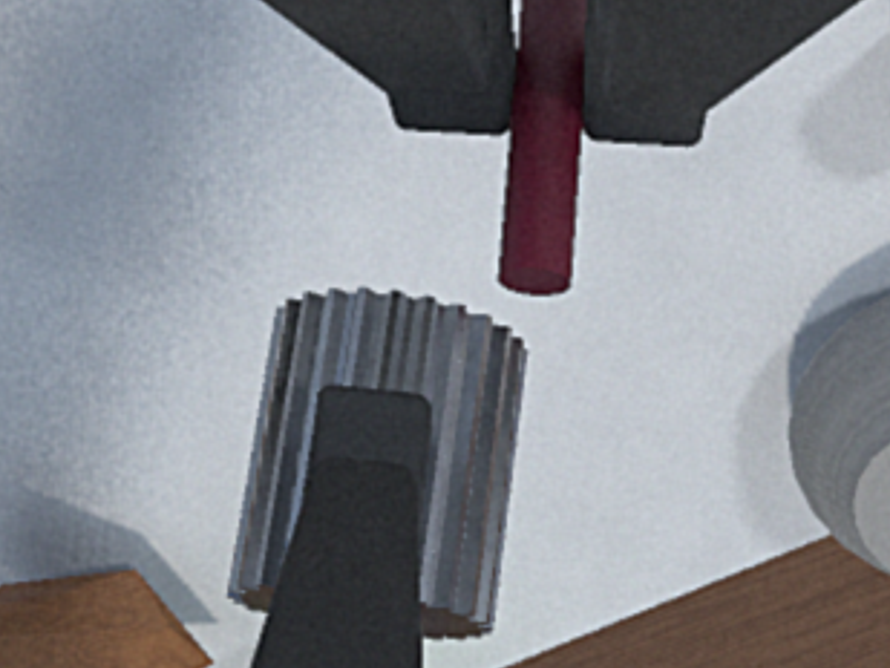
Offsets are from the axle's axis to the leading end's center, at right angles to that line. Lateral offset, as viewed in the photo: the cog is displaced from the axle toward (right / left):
Left
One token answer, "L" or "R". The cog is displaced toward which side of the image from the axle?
L
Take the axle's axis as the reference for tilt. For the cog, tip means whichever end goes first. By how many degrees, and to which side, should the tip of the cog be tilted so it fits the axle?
2.6° to the left
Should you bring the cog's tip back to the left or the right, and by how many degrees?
The left, 2.6°
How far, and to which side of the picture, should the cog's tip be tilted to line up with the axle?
2.6° to the left
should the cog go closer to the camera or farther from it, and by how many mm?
closer to the camera, 12.5 mm
